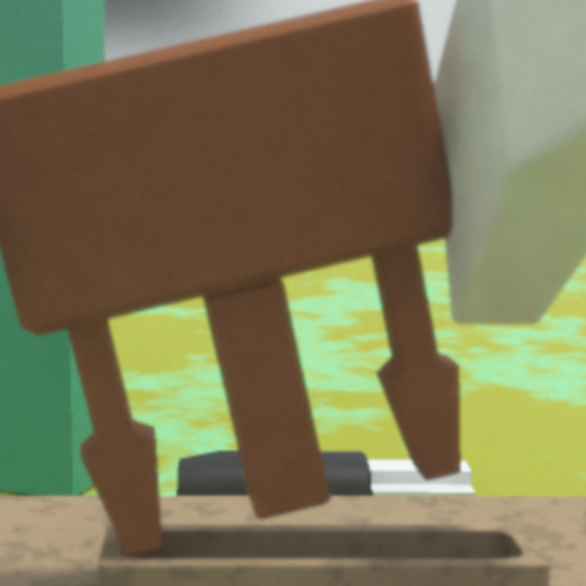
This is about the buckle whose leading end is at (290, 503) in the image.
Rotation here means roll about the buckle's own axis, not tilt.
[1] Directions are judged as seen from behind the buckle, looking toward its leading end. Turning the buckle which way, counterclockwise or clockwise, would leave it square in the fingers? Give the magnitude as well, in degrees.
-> 5° clockwise
